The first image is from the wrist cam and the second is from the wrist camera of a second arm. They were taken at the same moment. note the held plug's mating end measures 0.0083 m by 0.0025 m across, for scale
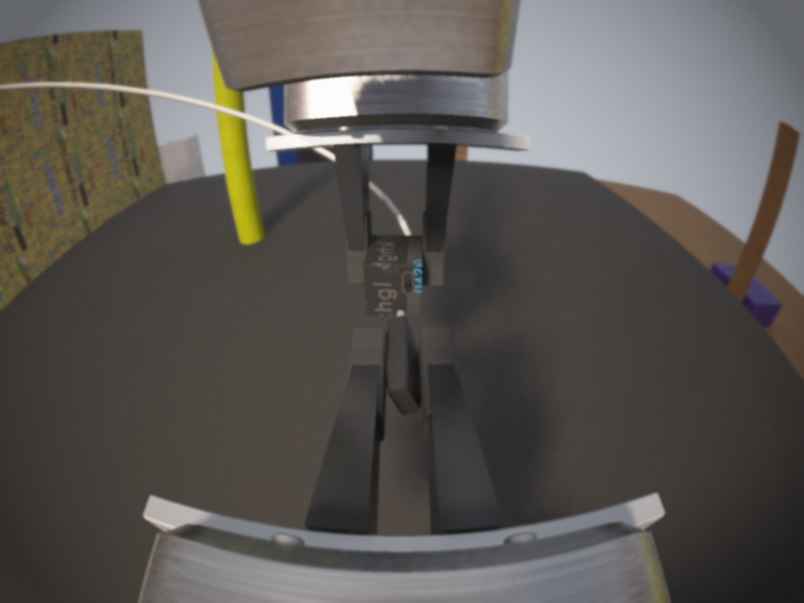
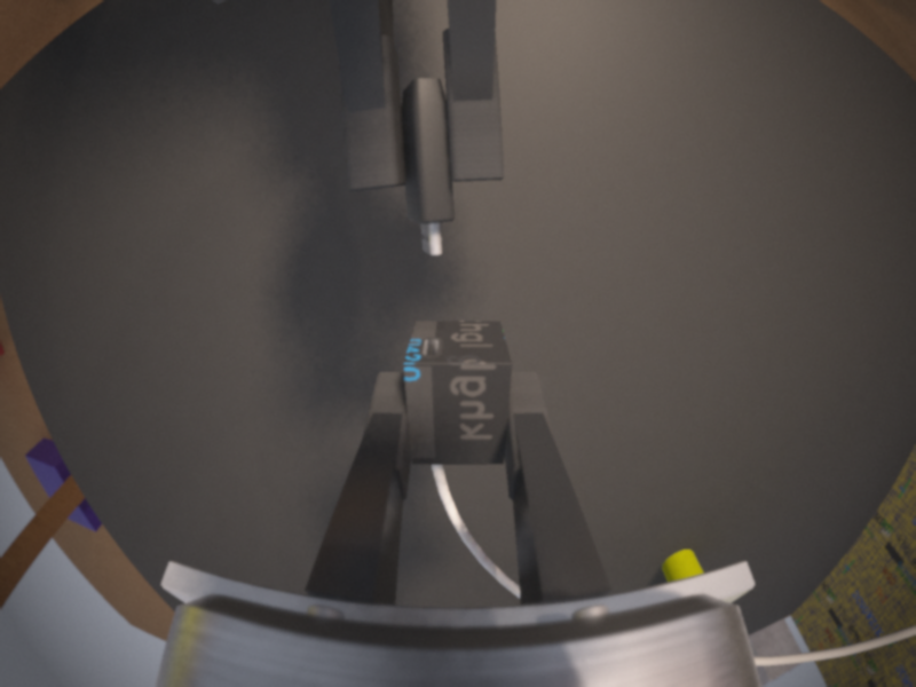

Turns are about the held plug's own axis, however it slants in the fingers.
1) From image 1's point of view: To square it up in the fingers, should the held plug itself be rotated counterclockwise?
No
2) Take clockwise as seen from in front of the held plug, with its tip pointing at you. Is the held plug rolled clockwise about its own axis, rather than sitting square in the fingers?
Yes
